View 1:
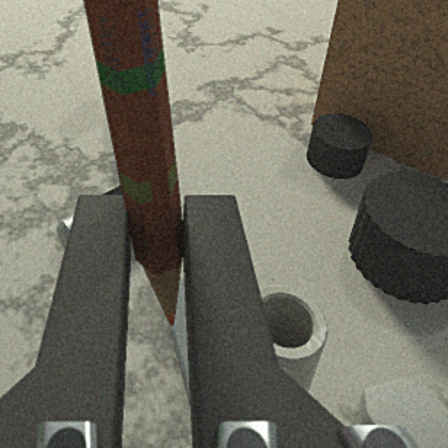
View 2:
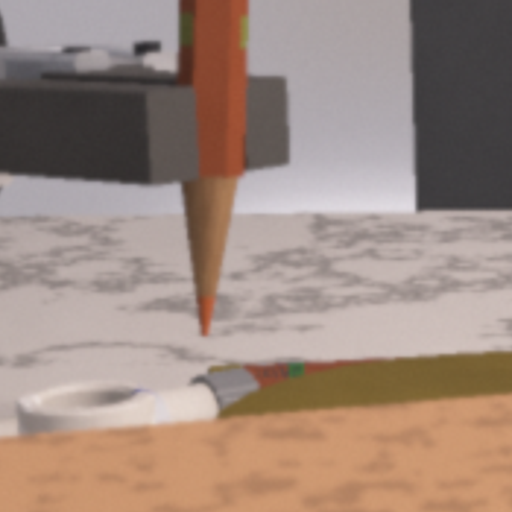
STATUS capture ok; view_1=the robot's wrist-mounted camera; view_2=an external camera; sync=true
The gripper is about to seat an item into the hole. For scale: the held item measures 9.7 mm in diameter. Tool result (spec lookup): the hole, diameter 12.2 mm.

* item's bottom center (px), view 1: (171,323)
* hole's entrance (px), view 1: (285,319)
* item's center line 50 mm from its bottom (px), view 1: (143,142)
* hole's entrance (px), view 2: (85,395)
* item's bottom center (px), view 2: (204,335)
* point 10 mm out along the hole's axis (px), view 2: (80,322)
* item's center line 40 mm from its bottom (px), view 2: (212,55)
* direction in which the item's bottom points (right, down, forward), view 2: [-0.05, 0.99, 0.14]
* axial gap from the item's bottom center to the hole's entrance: 3 mm
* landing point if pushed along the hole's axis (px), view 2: (205,357)
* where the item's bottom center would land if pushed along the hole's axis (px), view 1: (171,332)
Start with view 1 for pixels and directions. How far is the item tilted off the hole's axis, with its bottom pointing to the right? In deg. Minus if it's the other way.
6
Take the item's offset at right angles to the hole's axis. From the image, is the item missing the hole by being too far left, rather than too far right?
Yes
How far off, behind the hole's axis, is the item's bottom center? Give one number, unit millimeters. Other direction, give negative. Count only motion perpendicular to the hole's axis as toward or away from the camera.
-9
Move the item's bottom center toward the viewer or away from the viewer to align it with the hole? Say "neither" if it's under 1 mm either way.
away
